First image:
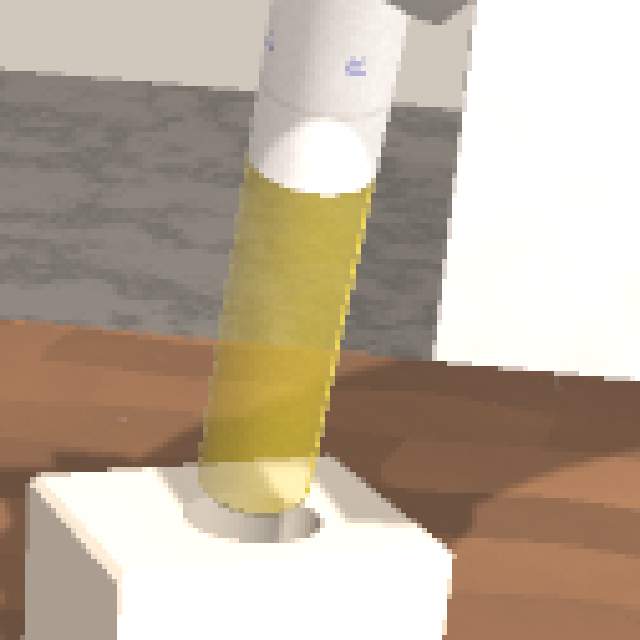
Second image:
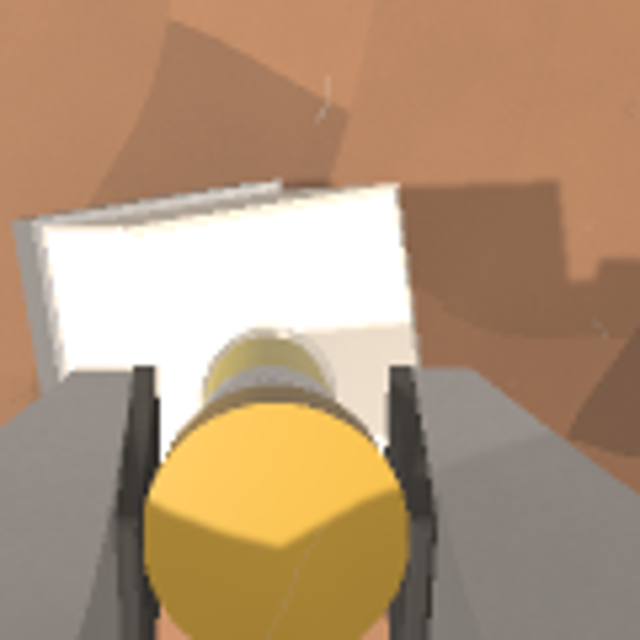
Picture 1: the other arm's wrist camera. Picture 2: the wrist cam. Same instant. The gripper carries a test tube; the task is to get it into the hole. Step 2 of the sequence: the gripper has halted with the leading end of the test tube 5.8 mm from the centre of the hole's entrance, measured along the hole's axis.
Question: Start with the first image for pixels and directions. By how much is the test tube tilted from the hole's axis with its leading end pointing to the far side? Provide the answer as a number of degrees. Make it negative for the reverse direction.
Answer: 17.6
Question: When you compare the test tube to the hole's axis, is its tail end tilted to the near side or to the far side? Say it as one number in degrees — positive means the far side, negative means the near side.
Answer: -17.6
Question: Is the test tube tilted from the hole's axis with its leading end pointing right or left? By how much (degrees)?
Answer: 4.6° left
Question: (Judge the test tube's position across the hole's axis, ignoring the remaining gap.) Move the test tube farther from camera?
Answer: Yes
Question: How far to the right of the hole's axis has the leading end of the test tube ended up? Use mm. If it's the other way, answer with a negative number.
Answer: -0.3
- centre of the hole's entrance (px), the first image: (252, 517)
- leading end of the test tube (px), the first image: (252, 483)
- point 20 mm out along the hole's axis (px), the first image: (264, 375)
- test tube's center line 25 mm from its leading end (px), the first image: (281, 326)
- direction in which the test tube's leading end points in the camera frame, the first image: [-0.12, 0.70, 0.71]
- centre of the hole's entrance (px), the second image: (269, 398)
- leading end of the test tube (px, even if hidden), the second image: (267, 395)
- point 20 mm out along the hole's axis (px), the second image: (322, 414)
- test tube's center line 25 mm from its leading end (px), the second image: (268, 417)
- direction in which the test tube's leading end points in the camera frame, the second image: [0.00, -0.13, 0.99]
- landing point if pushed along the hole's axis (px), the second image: (253, 391)
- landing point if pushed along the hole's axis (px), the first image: (249, 523)
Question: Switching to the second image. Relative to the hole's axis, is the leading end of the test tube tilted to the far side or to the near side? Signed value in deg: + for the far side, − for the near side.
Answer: 17.4
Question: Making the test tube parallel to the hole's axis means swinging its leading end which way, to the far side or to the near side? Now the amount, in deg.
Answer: 17.4° to the near side
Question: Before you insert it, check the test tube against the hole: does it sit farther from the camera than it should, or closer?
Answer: Closer
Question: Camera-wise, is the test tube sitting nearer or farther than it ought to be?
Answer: nearer
